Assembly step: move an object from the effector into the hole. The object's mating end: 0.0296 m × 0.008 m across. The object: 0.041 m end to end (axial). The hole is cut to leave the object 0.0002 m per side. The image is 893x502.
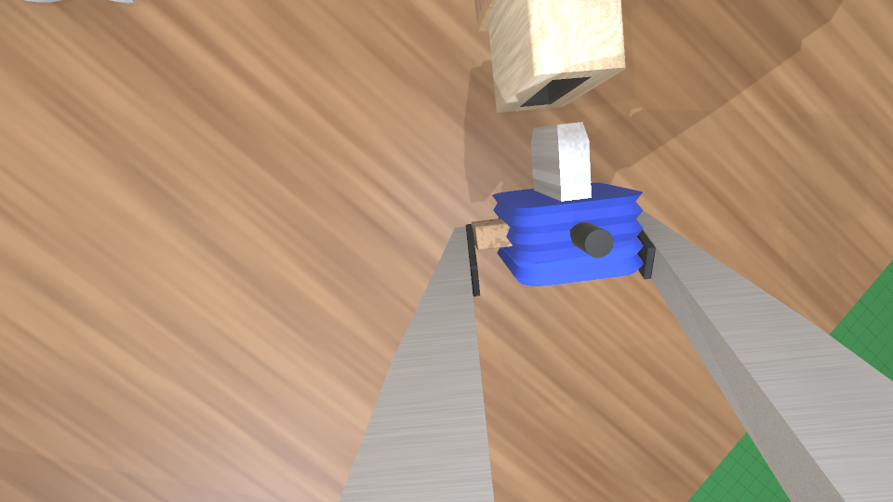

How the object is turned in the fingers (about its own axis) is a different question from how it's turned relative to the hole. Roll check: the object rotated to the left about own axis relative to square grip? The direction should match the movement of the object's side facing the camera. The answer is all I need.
No

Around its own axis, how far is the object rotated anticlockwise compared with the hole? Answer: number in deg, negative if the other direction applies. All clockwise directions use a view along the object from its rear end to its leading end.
3

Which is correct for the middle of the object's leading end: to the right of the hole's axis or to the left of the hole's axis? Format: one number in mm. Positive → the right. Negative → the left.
0.5

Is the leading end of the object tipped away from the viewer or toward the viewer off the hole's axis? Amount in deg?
Toward, 7°

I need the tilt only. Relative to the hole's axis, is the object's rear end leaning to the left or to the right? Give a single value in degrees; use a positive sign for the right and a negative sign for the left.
-2

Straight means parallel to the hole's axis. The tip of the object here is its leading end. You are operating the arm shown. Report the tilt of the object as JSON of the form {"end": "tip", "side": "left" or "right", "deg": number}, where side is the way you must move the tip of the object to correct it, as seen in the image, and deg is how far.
{"end": "tip", "side": "left", "deg": 2}

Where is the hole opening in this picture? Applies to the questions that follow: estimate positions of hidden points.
(551, 93)

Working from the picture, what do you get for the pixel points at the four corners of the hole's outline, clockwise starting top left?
(523, 106), (554, 80), (586, 77), (549, 103)

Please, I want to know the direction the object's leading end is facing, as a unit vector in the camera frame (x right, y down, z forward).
[-0.11, -0.97, -0.23]

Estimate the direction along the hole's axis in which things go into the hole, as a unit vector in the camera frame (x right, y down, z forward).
[-0.11, -0.99, -0.10]

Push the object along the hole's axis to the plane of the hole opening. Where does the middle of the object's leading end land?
(553, 91)
